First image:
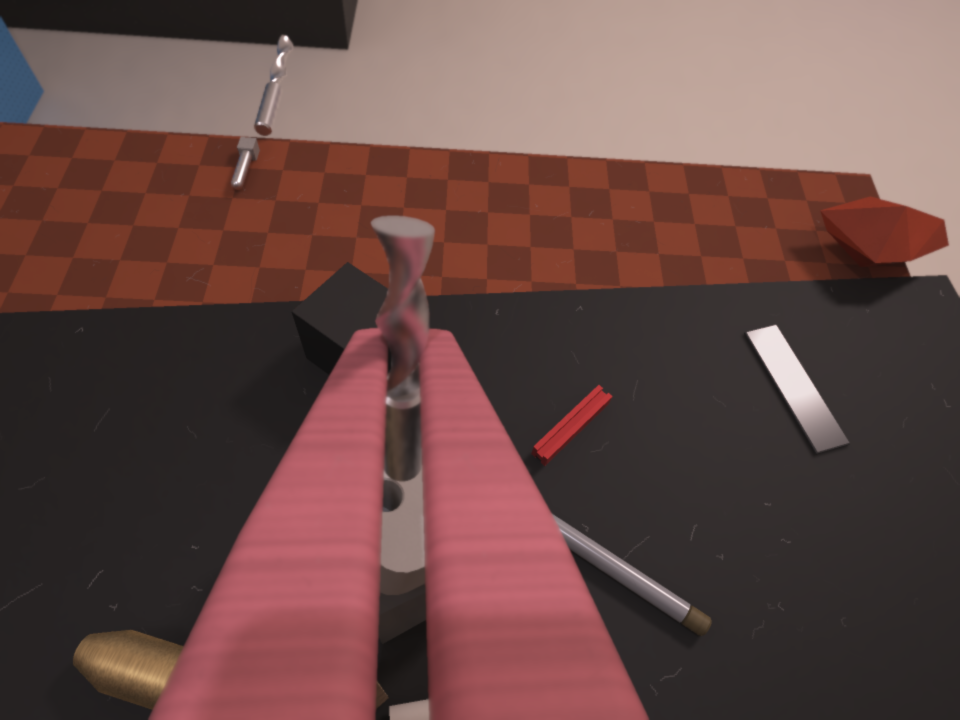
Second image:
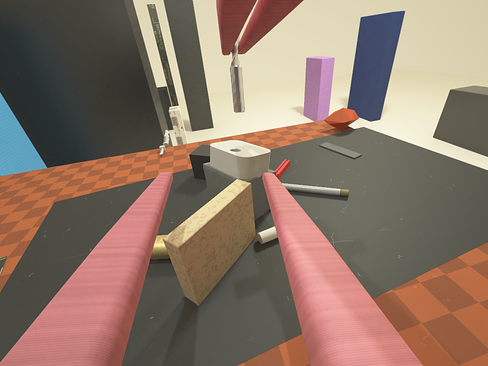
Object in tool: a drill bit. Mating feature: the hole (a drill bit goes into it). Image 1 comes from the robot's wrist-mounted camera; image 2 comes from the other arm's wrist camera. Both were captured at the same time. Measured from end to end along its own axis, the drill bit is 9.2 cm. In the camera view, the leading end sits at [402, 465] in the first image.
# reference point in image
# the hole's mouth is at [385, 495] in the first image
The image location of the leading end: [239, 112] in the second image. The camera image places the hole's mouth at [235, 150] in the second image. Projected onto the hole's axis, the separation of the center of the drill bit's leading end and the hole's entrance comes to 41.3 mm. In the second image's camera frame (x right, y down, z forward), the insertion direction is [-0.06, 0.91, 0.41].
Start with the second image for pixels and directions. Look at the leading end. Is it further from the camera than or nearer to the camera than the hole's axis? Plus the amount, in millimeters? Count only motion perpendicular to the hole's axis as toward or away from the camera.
Nearer, 9.2 mm

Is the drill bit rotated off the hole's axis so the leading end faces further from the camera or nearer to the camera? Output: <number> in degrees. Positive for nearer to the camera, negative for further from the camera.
-3

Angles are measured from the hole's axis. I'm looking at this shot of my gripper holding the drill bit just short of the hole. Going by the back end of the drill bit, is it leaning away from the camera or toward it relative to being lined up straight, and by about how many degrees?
Toward the camera, 3°

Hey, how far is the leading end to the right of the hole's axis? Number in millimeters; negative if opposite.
2.7

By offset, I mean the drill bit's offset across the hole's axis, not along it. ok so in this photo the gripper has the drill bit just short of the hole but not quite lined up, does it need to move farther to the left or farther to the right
farther to the left

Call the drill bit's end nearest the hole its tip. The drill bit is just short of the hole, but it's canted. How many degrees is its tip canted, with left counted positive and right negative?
-8°

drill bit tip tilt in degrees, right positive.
8
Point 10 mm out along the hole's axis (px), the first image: [389, 482]
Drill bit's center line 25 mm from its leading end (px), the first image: [402, 421]
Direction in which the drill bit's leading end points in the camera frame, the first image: [-0.10, 0.58, 0.81]
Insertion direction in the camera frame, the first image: [-0.23, 0.58, 0.78]
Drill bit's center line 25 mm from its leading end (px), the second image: [237, 84]
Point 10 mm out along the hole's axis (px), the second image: [235, 141]
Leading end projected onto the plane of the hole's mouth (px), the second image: [237, 152]
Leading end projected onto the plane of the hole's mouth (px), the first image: [384, 521]
